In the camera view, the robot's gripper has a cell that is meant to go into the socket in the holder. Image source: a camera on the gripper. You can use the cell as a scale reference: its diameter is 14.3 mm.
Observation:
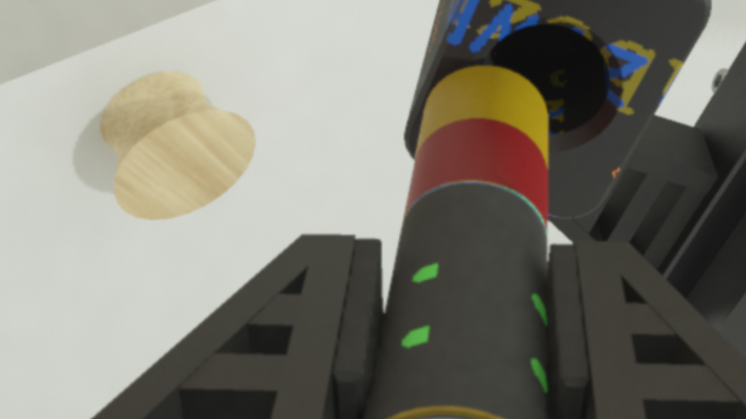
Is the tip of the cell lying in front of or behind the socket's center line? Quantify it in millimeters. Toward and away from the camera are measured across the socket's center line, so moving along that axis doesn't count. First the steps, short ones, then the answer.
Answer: Tip at (486, 118), socket at (545, 87)
Gap along the axis ≈ 0.3 mm
Pushed straight in, it lands at (486, 116)
Its miss has a component of 34.5 px away from the viewer
Scale that way ≈ 7.46 px/mm
Offset = 34.5 / 7.46 = 4.6 mm
Answer: Behind, 4.6 mm

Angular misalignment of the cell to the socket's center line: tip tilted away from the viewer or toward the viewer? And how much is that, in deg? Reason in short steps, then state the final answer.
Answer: If it were straight, the cell would be seen about 32° from end-on
It's seen about 32° from end-on
Its back end leans 32 - 32 = 0°
Answer: 0°

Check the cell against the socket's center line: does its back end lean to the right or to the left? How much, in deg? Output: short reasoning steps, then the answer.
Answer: Tip at (486, 118)
30 mm back along its center line: (468, 293)
If it were straight, that would be at (461, 293)
The difference has a component of 7.4 px to the right
At about 11.06 px/mm, that's 7.4 / 11.06 = 0.7 mm
Its back end leans asin(0.7 / 30) = 1° that way, so its tip points to the left
Answer: Right, 1°

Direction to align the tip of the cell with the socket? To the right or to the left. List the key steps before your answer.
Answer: Tip at (486, 118), socket at (545, 87)
Gap along the axis ≈ 0.3 mm
Pushed straight in, it lands at (486, 116)
Its miss has a component of 55.8 px to the left
Scale that way ≈ 8.72 px/mm
Offset = 55.8 / 8.72 = 6.4 mm
Answer: Right
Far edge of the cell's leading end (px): (482, 168)
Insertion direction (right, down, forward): [0.06, -0.52, 0.85]
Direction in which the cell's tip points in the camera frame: [0.04, -0.52, 0.85]
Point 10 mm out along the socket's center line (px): (542, 135)
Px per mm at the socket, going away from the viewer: 7.6
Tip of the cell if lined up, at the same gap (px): (545, 89)
